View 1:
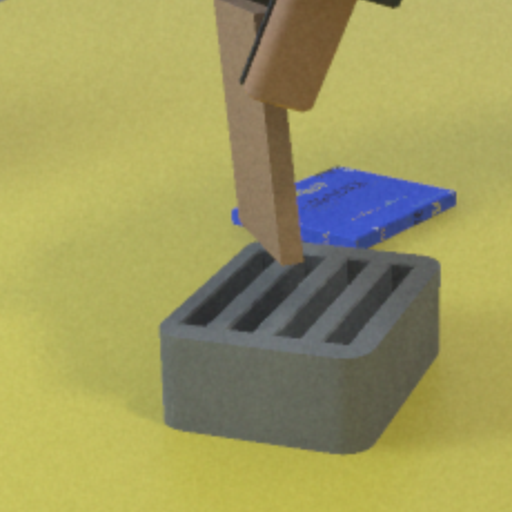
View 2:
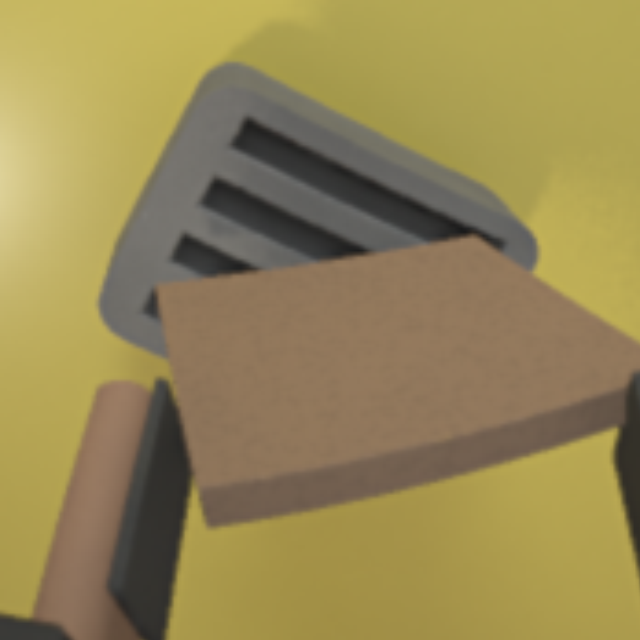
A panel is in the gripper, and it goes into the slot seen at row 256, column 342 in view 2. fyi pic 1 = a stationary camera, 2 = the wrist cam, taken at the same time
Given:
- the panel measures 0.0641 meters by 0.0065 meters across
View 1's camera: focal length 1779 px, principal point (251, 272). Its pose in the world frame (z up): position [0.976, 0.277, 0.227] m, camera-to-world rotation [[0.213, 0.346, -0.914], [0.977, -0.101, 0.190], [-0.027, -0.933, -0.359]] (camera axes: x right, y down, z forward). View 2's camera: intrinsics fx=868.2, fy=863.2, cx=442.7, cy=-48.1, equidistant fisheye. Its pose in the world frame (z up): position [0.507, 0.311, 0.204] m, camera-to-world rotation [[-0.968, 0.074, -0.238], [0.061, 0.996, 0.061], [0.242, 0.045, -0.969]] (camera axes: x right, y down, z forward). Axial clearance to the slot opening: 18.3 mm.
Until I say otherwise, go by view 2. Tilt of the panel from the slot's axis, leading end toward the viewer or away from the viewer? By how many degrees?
2° away
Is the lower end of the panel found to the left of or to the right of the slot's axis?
Left
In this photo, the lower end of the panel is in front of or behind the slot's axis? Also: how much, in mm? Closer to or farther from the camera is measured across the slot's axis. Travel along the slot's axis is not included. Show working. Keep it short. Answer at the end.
View 2: leading end at (322, 277), slot at (342, 256)
View 1: leading end at (269, 241), slot at (279, 290)
Let g be the gap along the axis, d the offset away from view 2's camera, and s the offset to the right in view 2
s ≈ -5.2 mm
In view 2 it looks 2.6 mm out along the axis: 0.4 g + 0.91 d + 0.03 s = 2.6
In view 1 it looks 14.5 mm out along the axis: 0.93 g + 0.15 d + 0.34 s = 14.5
Solving: g = 18.3 mm, d = -5.0 mm
Final answer: 5.0 mm in front
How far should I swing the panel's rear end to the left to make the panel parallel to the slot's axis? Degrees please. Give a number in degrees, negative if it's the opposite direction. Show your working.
Leading end at (322, 277)
50 mm back along its center line: (409, 388)
If it were straight, that would be at (364, 413)
The difference has a component of 50.8 px to the right
At about 7.05 px/mm, that's 50.8 / 7.05 = 7.2 mm
Its rear end leans asin(7.2 / 50) = 8° that way, so its leading end points to the left
Final answer: 8
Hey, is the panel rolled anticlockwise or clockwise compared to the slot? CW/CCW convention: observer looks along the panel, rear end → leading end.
Anticlockwise
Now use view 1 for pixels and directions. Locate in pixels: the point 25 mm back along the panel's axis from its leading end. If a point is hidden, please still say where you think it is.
(260, 157)
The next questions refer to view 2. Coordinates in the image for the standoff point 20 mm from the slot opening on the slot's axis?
(356, 294)
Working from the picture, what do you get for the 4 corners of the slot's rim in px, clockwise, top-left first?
(214, 177), (476, 297), (460, 323), (198, 206)
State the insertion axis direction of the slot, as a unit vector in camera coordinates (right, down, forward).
[-0.24, -0.04, 0.97]
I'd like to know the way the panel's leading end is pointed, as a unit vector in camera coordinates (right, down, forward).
[-0.37, 0.02, 0.93]
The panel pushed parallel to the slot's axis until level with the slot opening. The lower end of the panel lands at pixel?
(313, 243)
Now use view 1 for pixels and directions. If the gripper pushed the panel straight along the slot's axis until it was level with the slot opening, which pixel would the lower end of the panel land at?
(271, 298)
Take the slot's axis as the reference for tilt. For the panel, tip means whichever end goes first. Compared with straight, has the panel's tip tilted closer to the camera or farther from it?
Closer to the camera.
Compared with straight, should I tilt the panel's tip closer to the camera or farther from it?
Farther from the camera.
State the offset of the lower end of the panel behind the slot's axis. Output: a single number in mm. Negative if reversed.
-6.7
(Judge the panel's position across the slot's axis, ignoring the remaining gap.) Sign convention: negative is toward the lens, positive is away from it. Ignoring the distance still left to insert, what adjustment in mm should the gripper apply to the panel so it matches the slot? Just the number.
6.7
